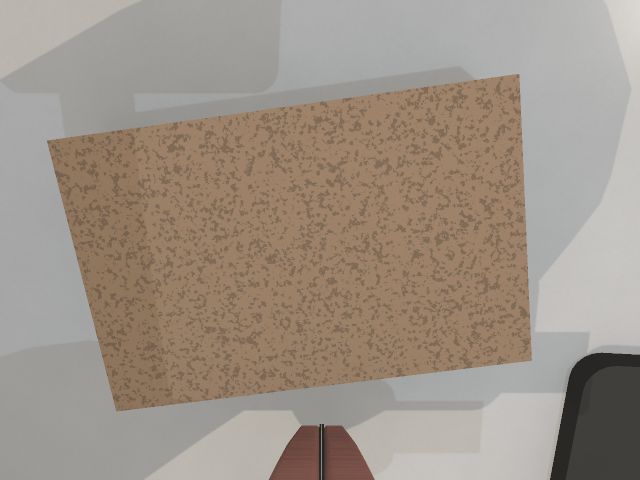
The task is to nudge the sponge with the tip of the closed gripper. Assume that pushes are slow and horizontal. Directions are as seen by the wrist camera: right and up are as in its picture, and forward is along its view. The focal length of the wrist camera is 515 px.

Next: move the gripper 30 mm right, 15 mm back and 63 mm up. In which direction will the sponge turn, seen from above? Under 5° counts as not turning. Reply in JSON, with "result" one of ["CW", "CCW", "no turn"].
{"result": "CCW"}
